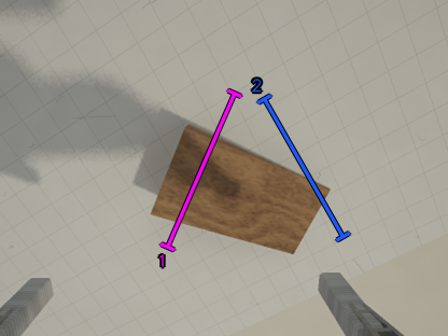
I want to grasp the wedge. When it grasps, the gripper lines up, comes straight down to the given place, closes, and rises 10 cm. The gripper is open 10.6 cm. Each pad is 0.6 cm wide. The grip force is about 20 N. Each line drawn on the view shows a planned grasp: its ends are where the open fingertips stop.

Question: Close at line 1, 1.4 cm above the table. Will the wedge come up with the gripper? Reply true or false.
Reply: true
